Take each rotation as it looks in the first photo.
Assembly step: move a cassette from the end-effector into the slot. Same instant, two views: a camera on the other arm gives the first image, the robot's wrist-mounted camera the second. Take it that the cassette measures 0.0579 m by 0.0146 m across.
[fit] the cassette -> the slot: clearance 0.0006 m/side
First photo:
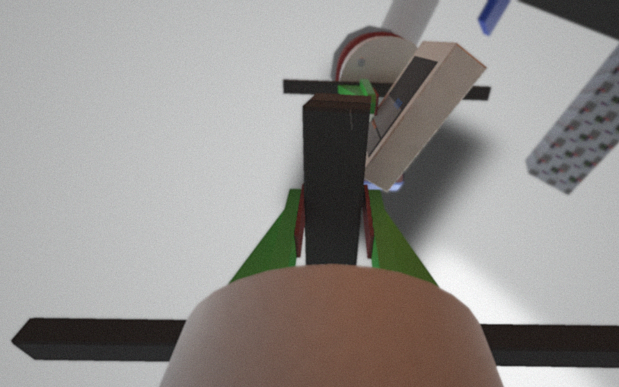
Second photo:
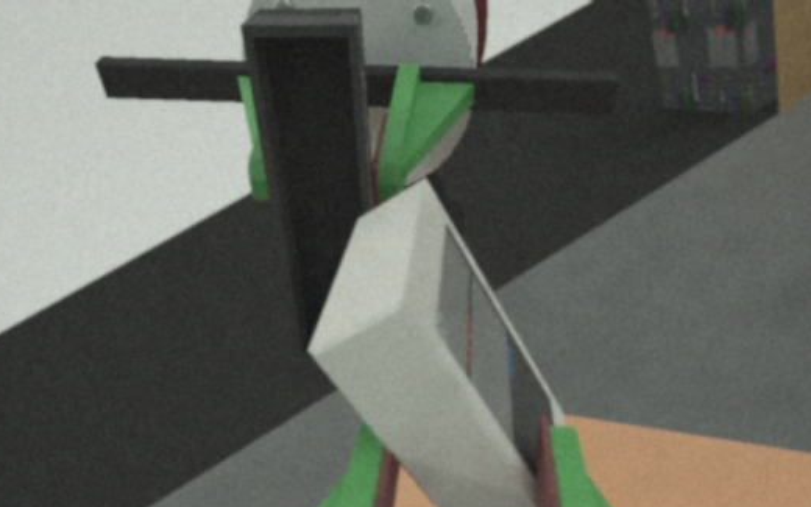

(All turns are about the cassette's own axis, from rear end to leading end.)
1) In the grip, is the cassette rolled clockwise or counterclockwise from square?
clockwise
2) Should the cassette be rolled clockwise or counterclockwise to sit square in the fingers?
counterclockwise
